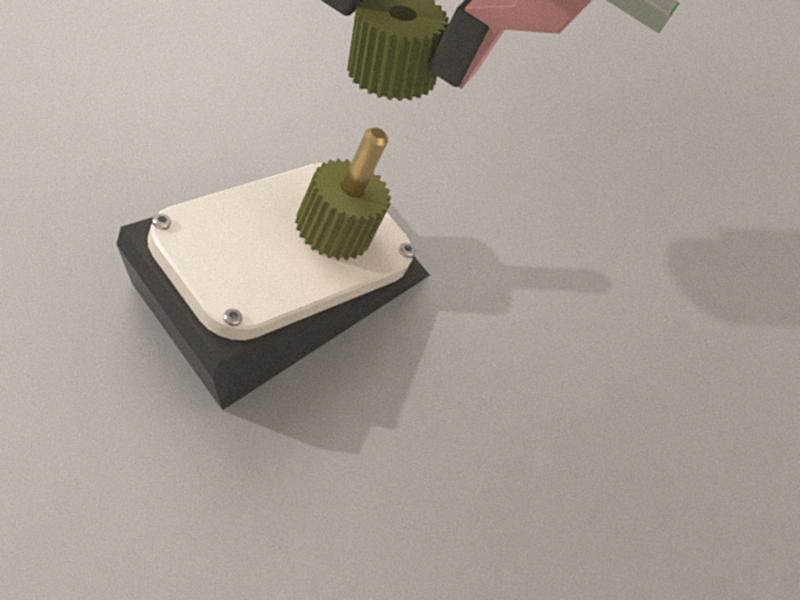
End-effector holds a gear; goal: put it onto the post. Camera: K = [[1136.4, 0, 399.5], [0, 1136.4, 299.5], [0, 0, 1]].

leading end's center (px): (391, 74)
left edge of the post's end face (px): (371, 129)
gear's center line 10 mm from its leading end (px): (397, 44)
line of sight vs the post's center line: 52°
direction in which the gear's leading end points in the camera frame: [-0.16, 0.70, 0.69]
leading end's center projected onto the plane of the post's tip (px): (368, 125)
